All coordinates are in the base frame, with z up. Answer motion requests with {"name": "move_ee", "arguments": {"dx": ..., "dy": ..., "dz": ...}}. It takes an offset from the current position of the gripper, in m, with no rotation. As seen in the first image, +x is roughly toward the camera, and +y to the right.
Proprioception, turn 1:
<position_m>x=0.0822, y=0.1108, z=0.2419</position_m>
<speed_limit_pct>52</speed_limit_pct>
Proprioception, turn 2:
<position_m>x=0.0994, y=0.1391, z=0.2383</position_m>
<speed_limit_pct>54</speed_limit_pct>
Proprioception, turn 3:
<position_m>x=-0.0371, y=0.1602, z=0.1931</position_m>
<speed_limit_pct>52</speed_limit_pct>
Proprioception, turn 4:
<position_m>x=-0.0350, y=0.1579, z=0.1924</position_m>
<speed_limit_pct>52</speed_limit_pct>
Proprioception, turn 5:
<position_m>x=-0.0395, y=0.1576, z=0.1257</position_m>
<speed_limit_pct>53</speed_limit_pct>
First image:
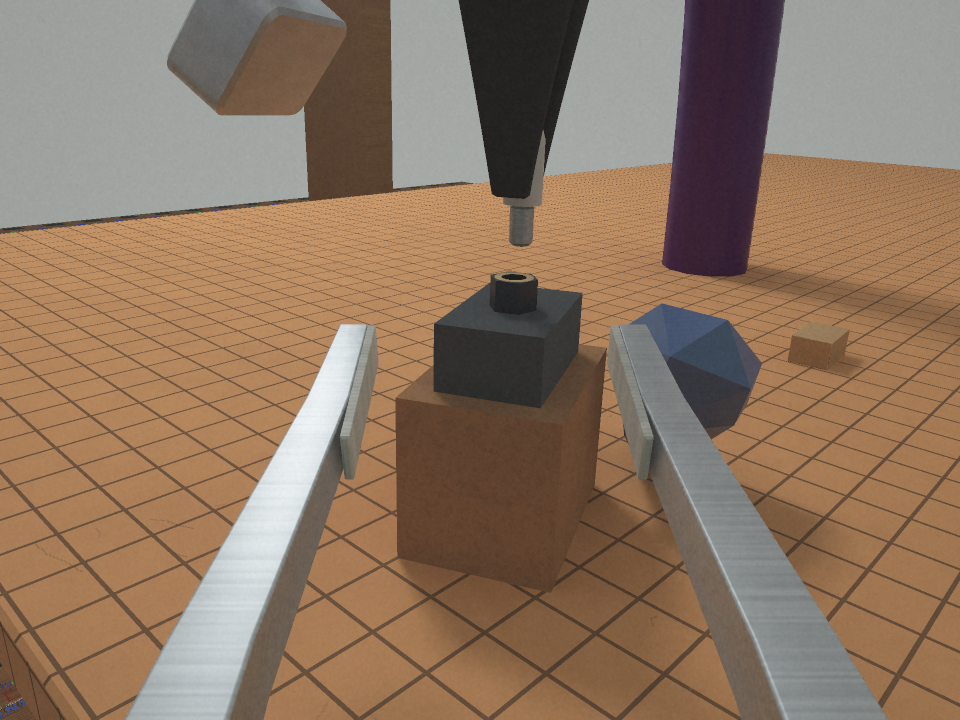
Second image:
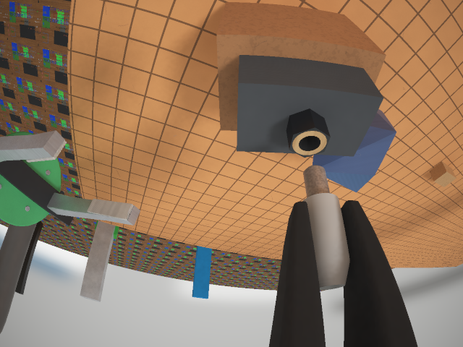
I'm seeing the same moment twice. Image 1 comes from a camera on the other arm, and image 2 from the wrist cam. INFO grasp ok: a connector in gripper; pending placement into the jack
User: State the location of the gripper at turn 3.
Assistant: x=-0.0371, y=0.1602, z=0.1931
